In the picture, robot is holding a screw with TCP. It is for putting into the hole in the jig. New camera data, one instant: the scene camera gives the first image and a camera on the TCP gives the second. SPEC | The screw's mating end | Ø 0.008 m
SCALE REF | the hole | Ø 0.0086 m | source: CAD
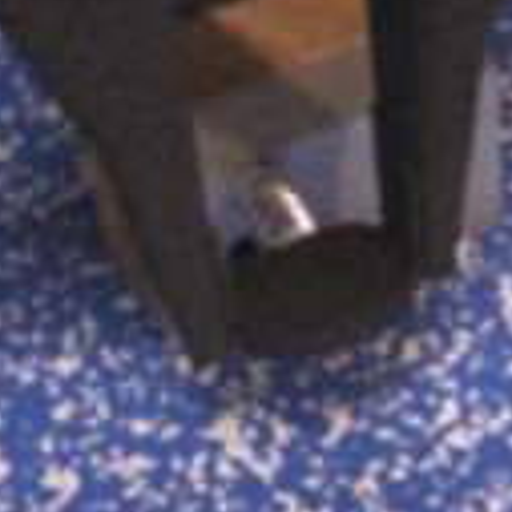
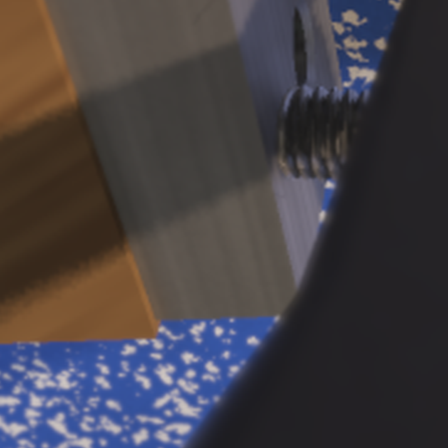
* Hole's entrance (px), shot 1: (257, 252)
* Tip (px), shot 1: (259, 190)
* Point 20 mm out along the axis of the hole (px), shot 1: (312, 358)
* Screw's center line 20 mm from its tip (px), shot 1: (313, 280)
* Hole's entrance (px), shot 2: (304, 52)
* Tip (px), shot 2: (290, 132)
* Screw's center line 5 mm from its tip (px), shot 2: (349, 136)
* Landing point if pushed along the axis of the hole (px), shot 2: (282, 132)
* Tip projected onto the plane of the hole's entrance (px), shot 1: (257, 186)
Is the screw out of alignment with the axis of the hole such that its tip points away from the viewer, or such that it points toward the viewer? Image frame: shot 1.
Away
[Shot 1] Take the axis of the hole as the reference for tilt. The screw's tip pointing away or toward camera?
away
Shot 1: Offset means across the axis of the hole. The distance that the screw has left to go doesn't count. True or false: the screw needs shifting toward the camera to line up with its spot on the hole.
False
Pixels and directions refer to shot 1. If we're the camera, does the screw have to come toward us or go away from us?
away from us
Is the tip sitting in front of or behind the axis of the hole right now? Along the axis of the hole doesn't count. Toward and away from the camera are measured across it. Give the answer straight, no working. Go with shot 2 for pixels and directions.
In front
